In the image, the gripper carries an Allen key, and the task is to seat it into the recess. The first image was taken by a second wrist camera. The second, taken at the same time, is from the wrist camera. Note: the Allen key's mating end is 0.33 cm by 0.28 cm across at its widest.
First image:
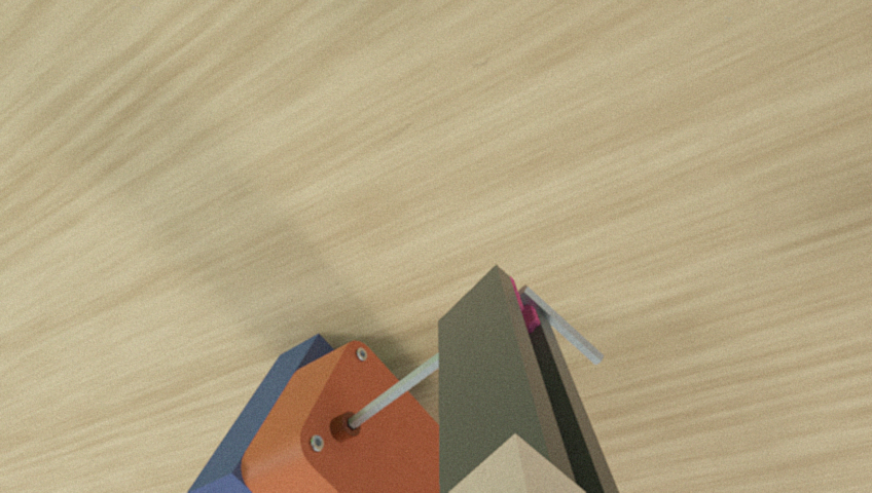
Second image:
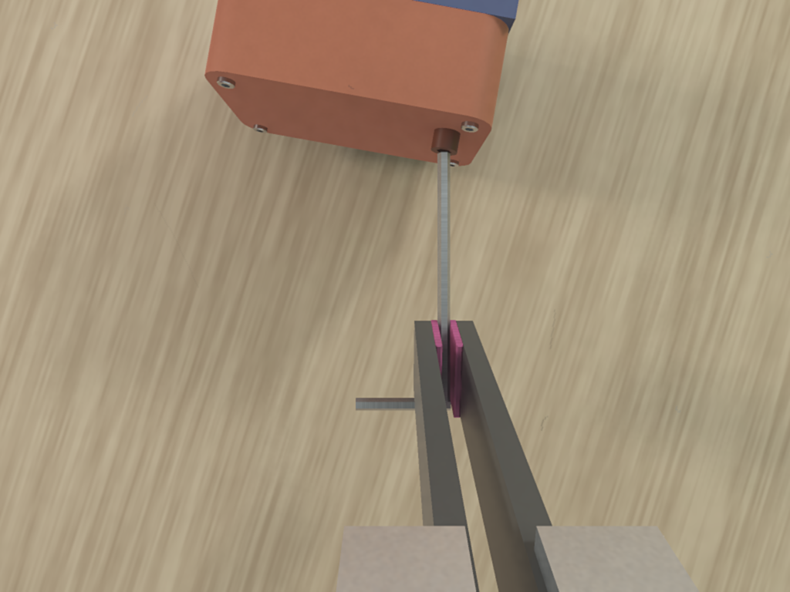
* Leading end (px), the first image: (352, 423)
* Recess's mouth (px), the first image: (351, 423)
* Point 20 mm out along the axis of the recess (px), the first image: (407, 398)
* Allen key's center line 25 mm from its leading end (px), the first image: (411, 379)
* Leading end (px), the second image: (443, 152)
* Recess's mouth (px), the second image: (443, 151)
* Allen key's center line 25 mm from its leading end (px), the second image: (443, 250)
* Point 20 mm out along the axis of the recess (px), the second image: (430, 228)
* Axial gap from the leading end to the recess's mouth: 0.4 mm
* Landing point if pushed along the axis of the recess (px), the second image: (444, 151)
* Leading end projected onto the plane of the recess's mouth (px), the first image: (351, 423)
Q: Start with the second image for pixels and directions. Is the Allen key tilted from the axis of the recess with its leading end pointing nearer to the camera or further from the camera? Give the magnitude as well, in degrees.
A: 1° nearer
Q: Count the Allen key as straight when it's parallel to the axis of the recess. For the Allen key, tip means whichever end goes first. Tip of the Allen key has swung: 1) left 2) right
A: 1
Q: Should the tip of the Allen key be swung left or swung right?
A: It should be swung right.
